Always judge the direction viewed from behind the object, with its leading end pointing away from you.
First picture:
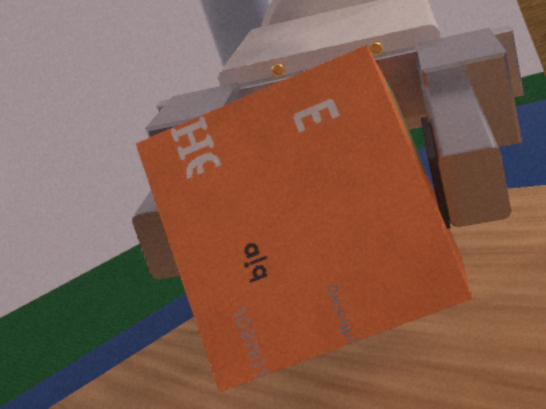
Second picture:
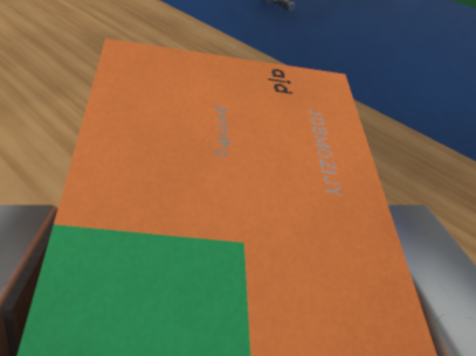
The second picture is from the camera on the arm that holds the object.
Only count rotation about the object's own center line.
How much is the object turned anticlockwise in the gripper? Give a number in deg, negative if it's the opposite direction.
-11
